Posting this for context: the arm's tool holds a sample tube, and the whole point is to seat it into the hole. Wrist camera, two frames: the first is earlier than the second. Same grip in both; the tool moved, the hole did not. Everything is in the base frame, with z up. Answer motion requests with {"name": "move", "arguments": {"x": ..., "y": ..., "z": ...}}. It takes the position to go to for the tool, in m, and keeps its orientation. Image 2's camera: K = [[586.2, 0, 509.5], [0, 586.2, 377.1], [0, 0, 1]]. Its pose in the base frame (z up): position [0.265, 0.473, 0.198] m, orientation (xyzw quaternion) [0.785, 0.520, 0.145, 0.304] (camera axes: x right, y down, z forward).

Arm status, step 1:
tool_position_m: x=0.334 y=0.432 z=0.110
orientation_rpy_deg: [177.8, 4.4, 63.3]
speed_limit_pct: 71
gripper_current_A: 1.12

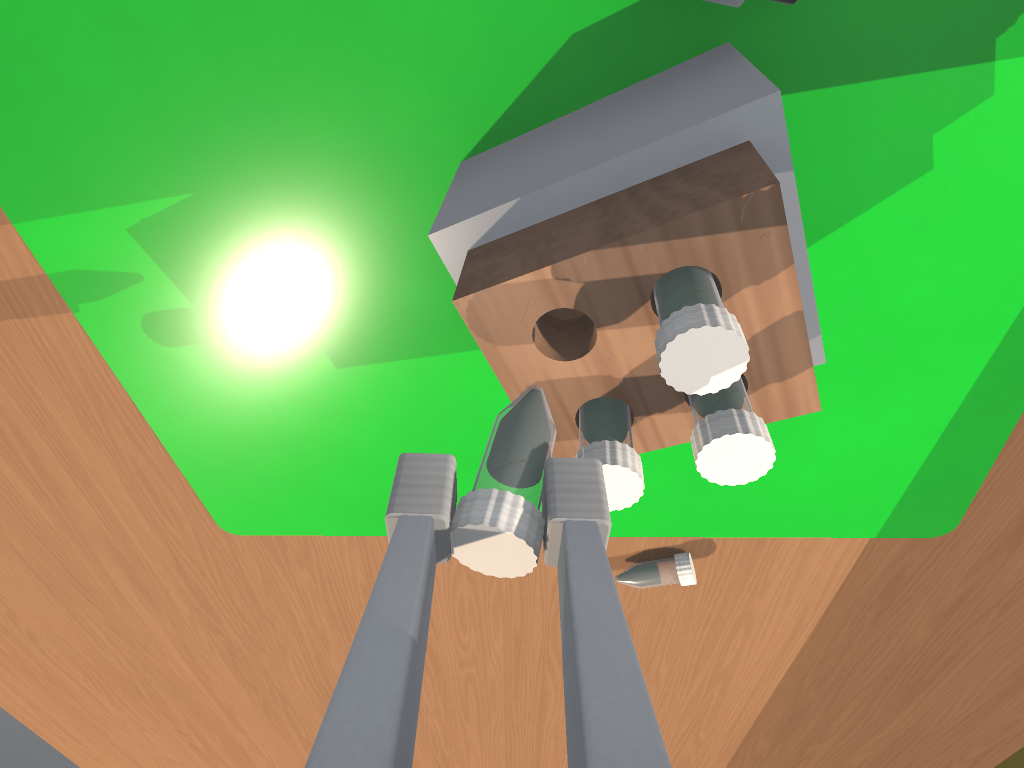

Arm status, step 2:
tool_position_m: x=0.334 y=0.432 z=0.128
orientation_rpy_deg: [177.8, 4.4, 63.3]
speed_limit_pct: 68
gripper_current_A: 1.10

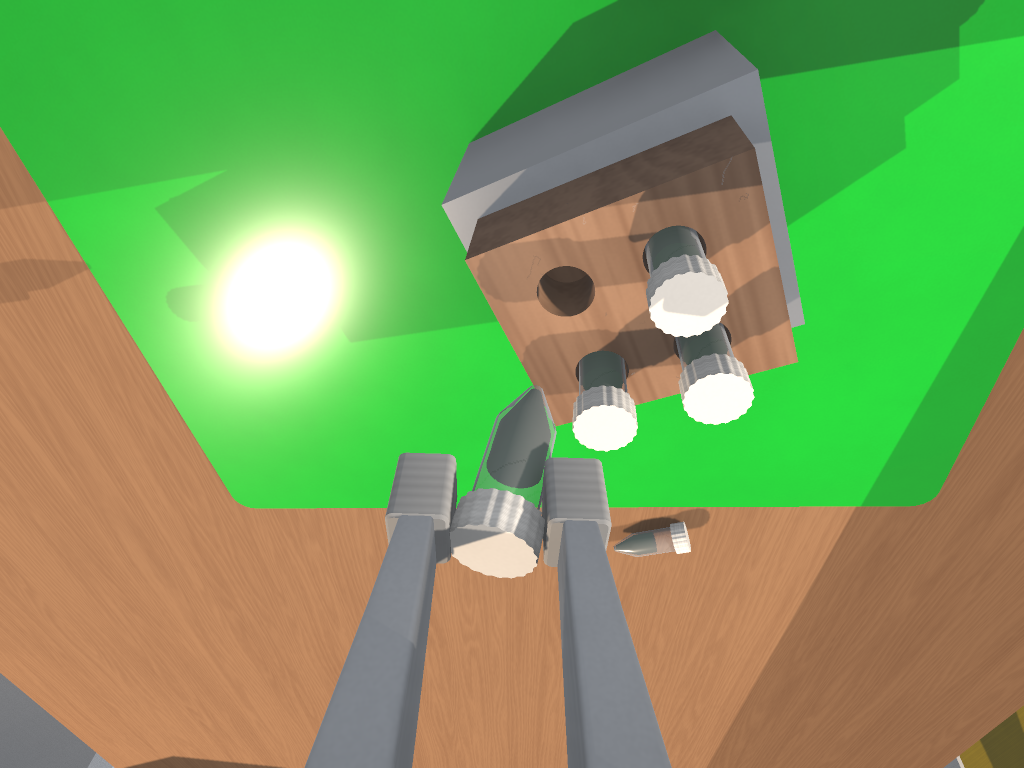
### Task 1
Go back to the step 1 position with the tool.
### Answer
{"name": "move", "arguments": {"x": 0.334, "y": 0.432, "z": 0.110}}
